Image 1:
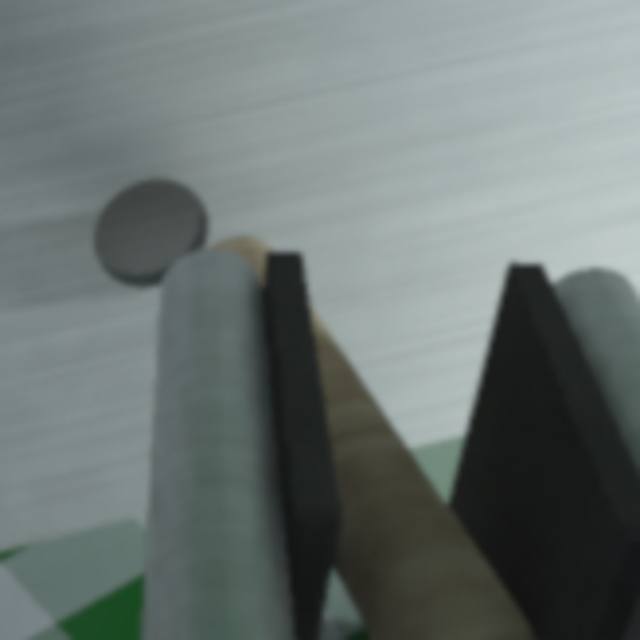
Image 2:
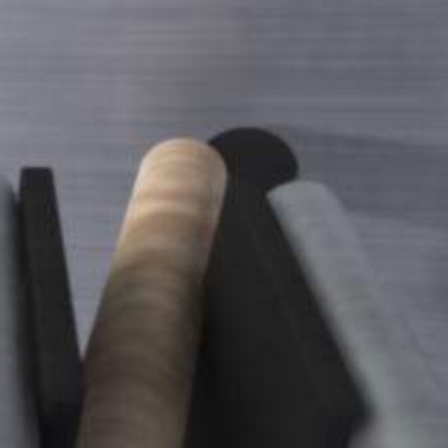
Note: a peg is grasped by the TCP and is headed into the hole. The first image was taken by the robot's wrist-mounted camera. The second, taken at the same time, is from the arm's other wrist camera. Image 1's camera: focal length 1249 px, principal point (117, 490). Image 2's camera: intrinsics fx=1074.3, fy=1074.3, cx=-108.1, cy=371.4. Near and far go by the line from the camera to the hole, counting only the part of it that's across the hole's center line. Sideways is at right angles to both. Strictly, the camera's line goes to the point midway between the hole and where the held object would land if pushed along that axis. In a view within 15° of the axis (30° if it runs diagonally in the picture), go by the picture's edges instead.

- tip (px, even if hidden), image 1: (232, 277)
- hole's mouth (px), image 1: (151, 234)
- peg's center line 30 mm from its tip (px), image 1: (405, 563)
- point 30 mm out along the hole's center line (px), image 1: (291, 497)
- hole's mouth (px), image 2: (243, 175)
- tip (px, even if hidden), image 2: (183, 174)
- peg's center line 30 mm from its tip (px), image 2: (128, 406)
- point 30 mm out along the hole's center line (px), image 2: (212, 396)
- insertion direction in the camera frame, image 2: [0.31, -0.59, 0.75]
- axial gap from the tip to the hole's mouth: 4.5 mm
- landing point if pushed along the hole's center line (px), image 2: (188, 150)
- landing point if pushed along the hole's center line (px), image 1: (214, 246)

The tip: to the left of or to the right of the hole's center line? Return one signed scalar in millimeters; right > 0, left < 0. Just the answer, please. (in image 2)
-4.7

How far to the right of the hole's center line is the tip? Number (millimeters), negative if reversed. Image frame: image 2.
-4.7

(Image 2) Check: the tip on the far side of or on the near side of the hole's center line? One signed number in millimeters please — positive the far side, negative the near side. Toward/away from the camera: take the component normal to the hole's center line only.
-1.6

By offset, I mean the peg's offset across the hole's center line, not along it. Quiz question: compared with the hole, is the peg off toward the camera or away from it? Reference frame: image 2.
Toward it
